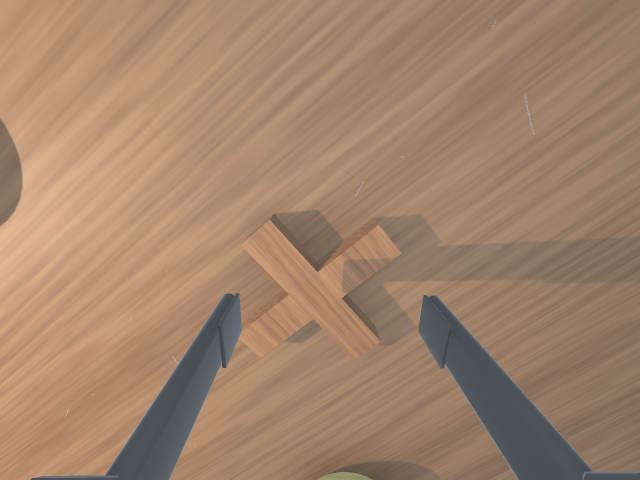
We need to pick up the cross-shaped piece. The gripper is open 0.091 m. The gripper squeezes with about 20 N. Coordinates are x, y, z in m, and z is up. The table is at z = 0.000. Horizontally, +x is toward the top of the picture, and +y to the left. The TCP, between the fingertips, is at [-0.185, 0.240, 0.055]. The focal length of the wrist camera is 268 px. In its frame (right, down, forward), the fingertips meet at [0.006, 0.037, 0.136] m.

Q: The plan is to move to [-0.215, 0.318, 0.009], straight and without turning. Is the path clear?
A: No.
